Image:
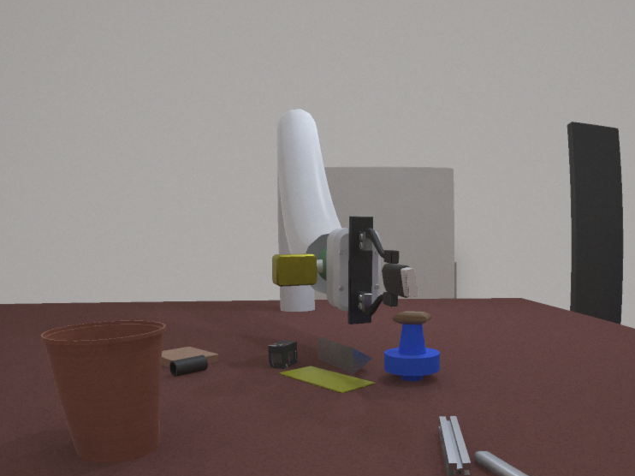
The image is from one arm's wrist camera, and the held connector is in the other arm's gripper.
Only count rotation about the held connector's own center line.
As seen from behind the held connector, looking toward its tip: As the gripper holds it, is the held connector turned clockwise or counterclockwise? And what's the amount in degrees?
10 degrees clockwise

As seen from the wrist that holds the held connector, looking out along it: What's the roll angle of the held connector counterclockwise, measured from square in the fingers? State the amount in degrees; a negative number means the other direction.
-10

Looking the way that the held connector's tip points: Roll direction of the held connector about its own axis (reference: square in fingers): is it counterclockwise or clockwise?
Clockwise
